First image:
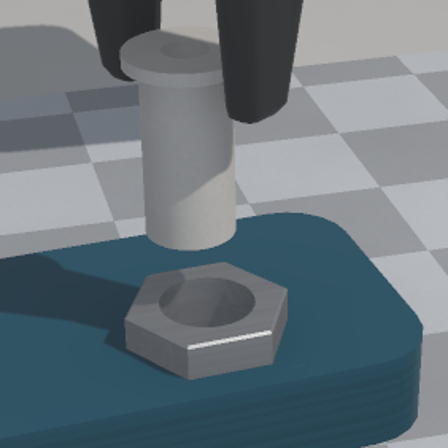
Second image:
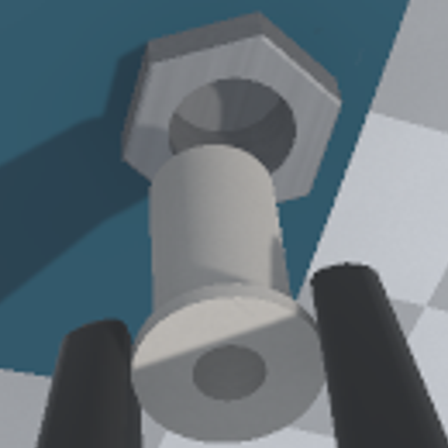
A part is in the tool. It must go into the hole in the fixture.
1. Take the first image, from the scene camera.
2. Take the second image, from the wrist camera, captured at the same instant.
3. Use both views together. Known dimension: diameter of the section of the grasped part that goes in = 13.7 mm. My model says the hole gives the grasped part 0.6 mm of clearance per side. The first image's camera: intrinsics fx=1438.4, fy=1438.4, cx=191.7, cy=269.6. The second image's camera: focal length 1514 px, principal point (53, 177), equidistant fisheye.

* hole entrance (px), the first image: (207, 301)
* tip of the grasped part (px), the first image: (190, 228)
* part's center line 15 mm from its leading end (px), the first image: (187, 137)
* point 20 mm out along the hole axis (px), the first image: (204, 184)
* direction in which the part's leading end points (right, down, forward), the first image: [0.03, 0.87, 0.50]
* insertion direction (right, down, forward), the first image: [0.03, 0.87, 0.50]
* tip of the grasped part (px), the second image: (211, 197)
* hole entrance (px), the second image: (232, 133)
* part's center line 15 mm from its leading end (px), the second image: (220, 283)
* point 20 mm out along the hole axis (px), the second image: (246, 237)
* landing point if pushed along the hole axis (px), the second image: (205, 139)
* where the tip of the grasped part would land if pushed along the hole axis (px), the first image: (192, 294)
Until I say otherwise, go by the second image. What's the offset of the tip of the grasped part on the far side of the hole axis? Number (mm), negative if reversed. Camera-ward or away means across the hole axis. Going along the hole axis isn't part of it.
0.3
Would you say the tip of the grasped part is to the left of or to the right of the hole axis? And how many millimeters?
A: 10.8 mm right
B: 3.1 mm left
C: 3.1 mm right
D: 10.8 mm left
B
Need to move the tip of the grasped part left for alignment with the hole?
no
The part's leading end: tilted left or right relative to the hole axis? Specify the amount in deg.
0°
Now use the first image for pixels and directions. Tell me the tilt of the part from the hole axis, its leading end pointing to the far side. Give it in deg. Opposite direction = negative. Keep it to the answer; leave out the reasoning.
0
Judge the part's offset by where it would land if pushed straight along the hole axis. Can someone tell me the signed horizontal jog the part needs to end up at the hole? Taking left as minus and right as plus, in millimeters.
+2.2 mm
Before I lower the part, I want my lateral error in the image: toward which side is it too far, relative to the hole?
The left.
